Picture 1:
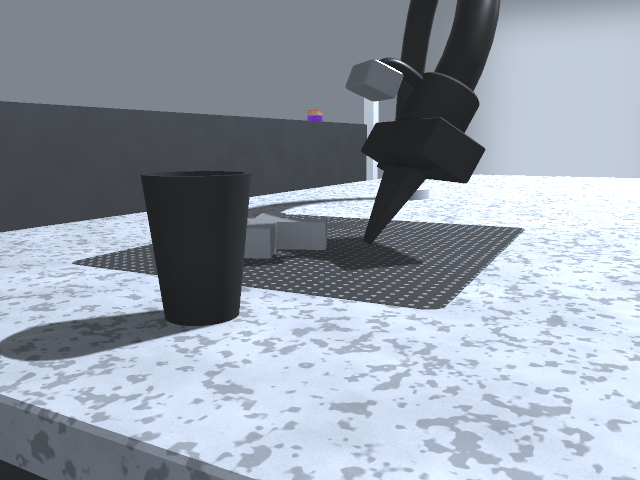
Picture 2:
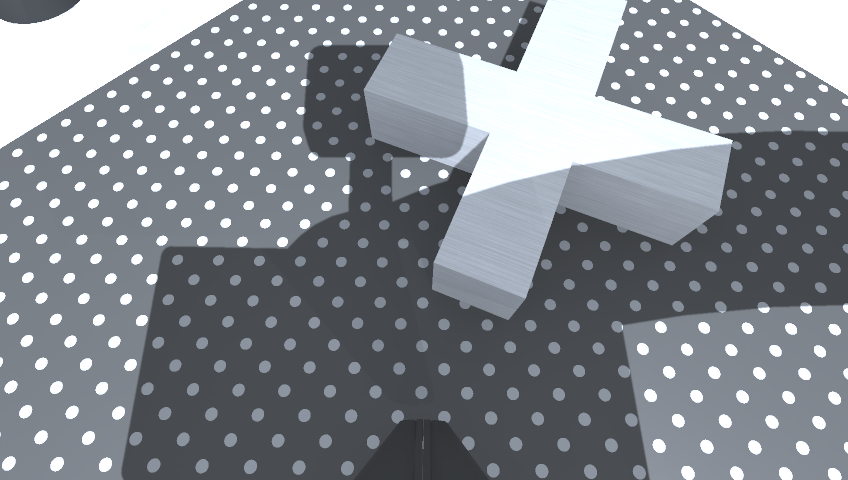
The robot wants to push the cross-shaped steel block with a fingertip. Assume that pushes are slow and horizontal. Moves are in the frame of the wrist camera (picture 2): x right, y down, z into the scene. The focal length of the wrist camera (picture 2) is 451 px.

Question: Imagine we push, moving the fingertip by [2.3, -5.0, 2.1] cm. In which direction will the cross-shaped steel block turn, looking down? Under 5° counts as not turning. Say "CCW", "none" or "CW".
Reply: none

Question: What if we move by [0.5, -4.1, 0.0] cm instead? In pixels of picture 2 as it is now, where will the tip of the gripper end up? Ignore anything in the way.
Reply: [442, 278]

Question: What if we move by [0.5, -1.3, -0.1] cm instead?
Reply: [440, 379]
